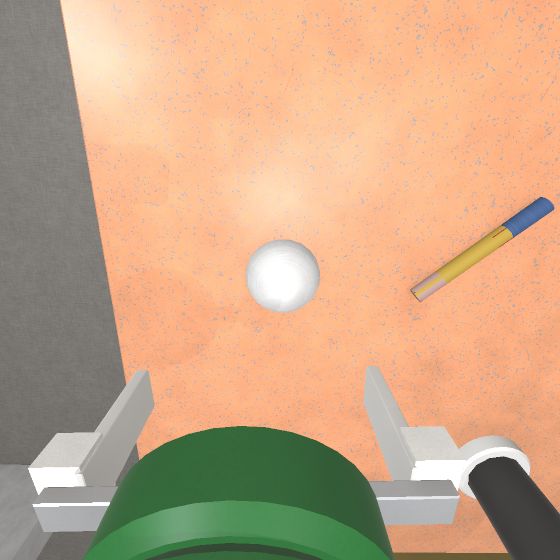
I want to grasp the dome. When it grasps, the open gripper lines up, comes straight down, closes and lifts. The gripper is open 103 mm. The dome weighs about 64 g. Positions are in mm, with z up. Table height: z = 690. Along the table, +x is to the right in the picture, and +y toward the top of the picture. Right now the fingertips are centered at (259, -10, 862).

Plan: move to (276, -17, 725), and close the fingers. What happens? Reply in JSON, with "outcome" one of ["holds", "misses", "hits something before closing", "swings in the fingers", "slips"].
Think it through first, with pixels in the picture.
Open fingertips: (228, 293) and (342, 291)
Their height above the table: 35 mm
Way in: clear.
The fingers overlap it by 2 mm from their tips.
They meet a corner or a slope.
That's too steep for friction to hold.
Answer: {"outcome": "slips"}
